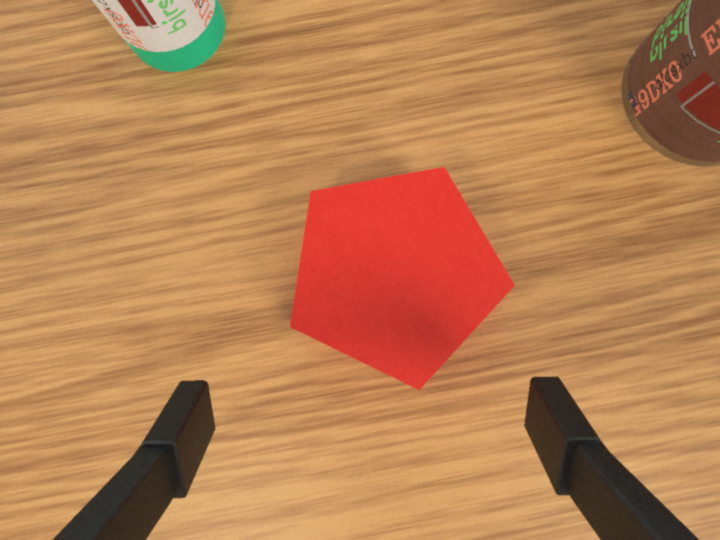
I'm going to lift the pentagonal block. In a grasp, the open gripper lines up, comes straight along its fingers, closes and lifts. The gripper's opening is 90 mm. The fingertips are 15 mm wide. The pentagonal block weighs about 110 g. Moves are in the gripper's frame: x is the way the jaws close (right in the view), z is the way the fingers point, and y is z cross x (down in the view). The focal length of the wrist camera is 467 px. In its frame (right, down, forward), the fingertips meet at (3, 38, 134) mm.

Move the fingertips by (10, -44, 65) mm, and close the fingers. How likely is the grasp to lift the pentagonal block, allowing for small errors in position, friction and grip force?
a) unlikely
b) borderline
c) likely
b

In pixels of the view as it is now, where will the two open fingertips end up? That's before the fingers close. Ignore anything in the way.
(274, 203) and (510, 199)
